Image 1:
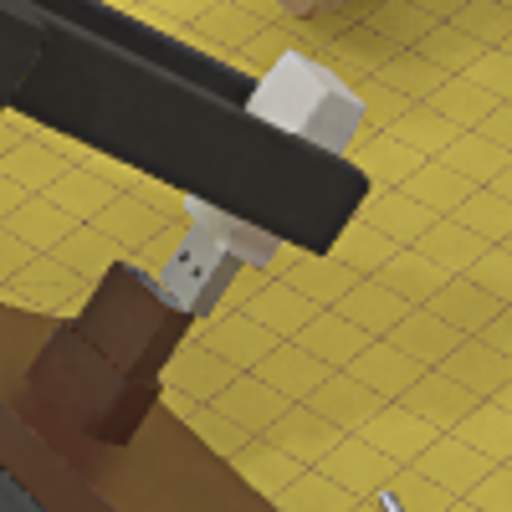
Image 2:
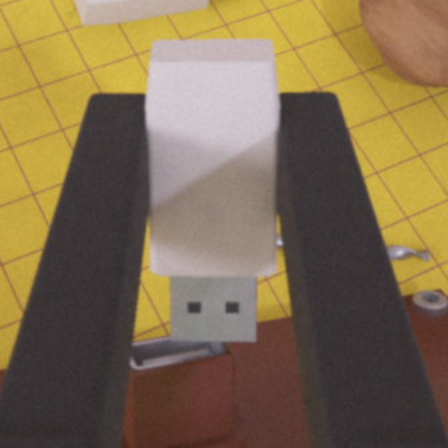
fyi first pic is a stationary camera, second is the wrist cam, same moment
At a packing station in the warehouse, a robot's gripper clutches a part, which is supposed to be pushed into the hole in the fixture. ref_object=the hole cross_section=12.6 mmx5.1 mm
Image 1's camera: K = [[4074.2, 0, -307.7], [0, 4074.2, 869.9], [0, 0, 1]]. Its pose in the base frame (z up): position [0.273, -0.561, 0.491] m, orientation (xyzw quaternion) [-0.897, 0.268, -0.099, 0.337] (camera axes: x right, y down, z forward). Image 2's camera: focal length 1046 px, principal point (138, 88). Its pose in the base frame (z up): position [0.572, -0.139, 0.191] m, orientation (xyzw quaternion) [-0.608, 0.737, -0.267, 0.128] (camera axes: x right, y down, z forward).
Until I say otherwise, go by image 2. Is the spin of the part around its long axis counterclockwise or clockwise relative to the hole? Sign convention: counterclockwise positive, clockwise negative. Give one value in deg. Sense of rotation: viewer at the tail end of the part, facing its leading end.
-19

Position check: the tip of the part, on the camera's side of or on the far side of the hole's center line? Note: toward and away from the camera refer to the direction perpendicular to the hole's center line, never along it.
far side

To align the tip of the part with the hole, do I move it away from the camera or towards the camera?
towards
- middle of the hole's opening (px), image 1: (155, 287)
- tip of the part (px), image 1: (181, 299)
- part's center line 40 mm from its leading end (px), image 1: (319, 91)
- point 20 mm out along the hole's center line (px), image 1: (223, 185)
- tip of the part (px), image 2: (213, 333)
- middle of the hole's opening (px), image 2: (174, 349)
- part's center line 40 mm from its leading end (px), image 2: (212, 67)
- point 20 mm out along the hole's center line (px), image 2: (172, 222)
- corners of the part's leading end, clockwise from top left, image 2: (171, 324), (255, 325), (256, 343), (170, 342)
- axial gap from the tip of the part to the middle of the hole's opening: 2 mm
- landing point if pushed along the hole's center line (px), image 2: (213, 342)
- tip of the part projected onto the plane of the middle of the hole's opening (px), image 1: (176, 306)

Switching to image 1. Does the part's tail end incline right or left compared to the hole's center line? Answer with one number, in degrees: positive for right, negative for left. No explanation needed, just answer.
0
